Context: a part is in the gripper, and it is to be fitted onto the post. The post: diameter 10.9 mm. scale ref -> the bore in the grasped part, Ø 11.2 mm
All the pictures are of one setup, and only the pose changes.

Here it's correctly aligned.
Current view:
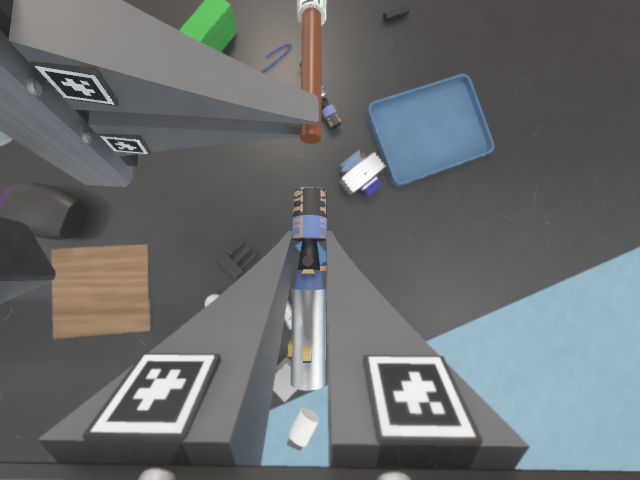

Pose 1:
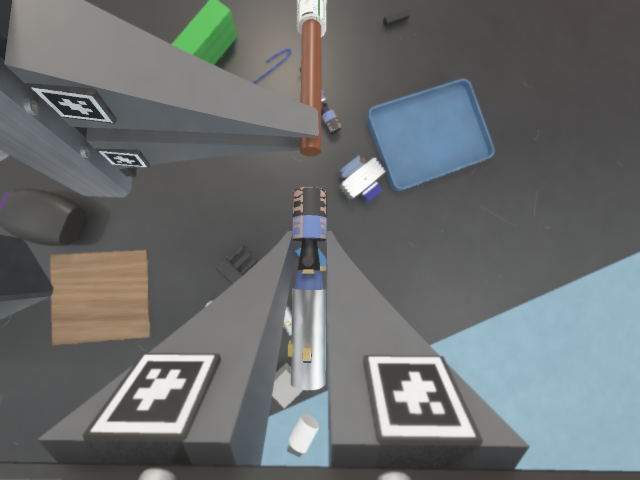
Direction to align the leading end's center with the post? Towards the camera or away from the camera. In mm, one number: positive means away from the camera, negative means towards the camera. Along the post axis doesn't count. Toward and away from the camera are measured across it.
0.1
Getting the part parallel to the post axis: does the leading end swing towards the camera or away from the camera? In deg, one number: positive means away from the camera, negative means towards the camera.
0.3
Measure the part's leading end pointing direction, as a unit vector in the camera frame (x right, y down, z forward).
[0.00, -0.99, 0.12]

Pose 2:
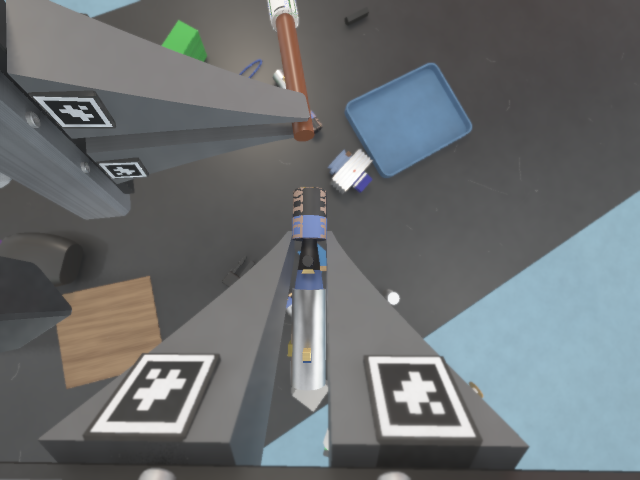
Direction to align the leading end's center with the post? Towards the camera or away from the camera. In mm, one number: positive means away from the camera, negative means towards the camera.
1.3
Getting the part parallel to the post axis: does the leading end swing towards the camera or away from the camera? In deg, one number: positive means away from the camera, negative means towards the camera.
1.9
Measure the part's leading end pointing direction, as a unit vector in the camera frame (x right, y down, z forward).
[0.01, -0.99, 0.13]

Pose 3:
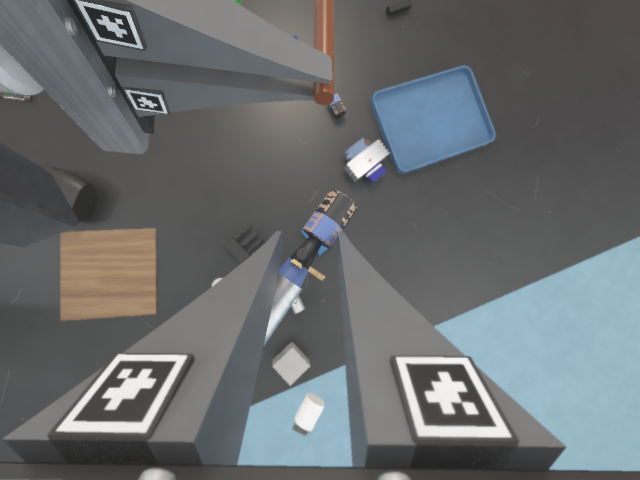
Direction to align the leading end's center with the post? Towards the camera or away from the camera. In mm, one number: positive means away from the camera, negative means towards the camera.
-0.7
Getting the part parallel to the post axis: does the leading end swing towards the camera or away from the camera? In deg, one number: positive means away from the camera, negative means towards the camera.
-4.7
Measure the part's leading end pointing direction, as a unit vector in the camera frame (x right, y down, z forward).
[0.56, -0.81, 0.16]

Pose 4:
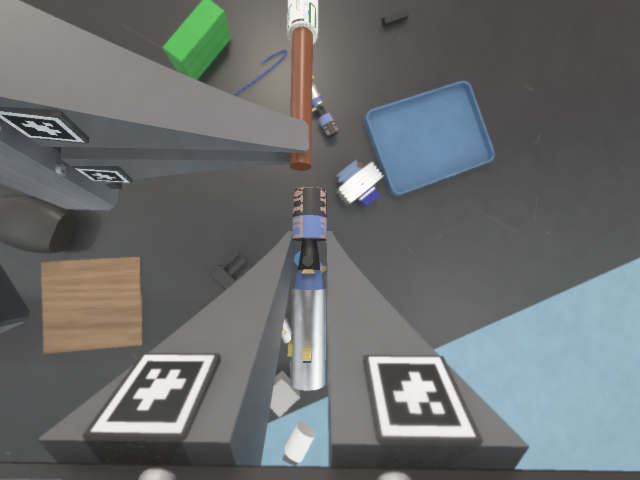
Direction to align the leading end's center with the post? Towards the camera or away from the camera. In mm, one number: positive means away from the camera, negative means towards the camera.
-4.8
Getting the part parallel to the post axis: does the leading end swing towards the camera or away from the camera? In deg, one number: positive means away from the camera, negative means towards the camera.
-0.5
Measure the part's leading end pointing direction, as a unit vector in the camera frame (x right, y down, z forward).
[0.01, -0.99, 0.13]

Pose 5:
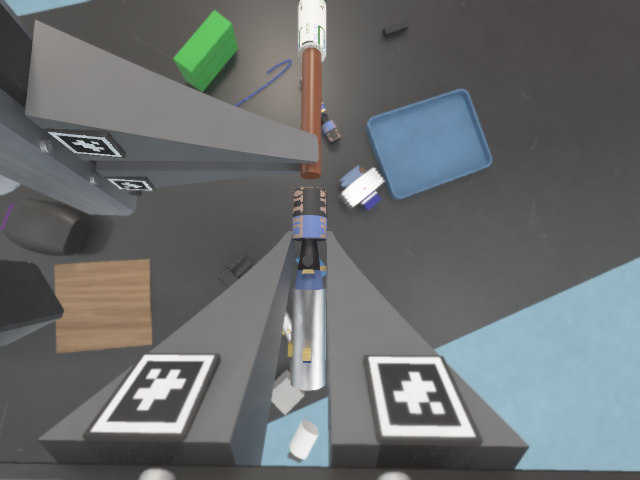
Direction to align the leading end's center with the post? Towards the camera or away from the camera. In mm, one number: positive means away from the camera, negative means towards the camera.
6.3
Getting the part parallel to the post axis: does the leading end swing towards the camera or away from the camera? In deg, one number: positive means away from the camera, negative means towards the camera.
0.0
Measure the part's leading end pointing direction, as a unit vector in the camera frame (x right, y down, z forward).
[0.01, -0.99, 0.13]

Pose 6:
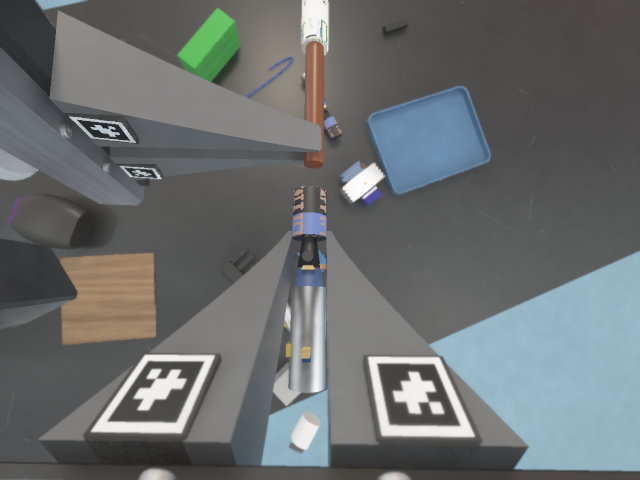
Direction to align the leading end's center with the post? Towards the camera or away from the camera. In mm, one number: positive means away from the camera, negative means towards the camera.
8.0
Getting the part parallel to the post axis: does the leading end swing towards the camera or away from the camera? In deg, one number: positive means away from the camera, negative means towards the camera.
-6.3
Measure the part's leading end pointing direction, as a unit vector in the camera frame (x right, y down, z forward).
[0.01, -0.97, 0.23]

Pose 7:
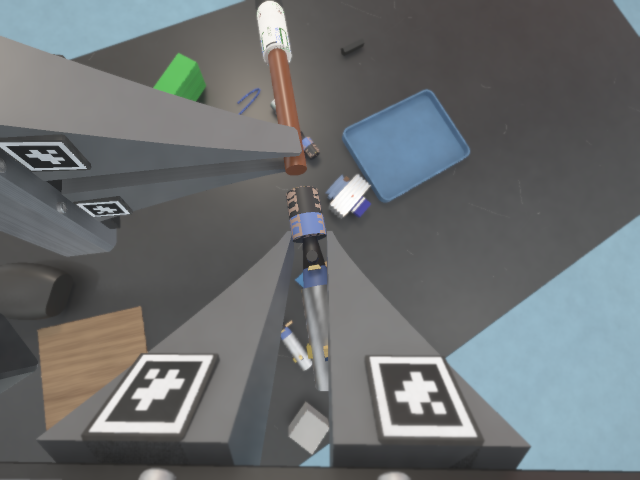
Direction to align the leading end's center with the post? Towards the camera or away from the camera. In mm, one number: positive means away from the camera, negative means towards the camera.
-5.1
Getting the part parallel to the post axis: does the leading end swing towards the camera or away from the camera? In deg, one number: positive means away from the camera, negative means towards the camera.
0.0
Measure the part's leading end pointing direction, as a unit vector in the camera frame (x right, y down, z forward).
[-0.17, -0.96, 0.23]
